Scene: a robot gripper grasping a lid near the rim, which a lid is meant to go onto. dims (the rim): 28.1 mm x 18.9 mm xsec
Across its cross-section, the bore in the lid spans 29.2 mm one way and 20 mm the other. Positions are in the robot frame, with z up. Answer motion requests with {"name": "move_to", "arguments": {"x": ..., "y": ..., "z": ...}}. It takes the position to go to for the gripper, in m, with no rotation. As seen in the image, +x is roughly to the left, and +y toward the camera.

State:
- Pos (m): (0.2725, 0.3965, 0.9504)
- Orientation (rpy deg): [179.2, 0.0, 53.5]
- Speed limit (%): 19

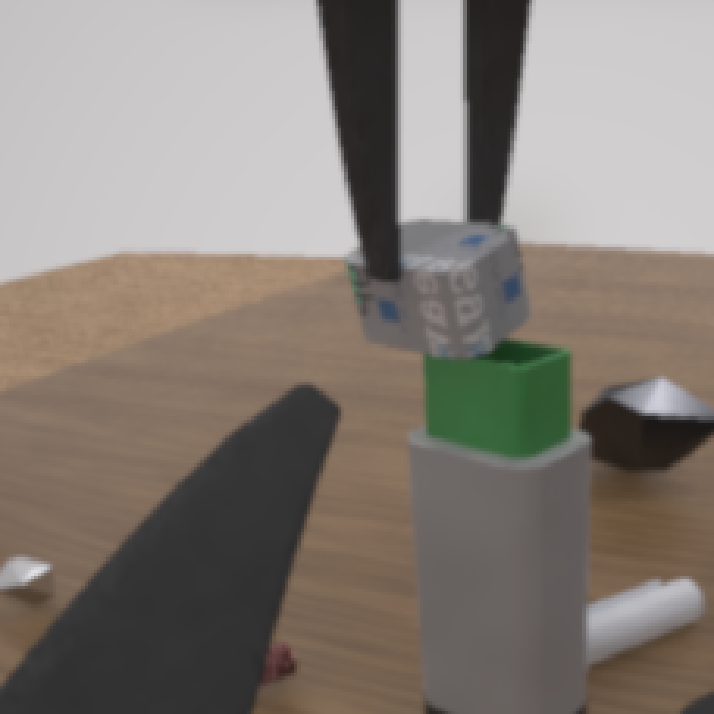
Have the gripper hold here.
{"name": "move_to", "arguments": {"x": 0.2725, "y": 0.3965, "z": 0.9504}}
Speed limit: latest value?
19%
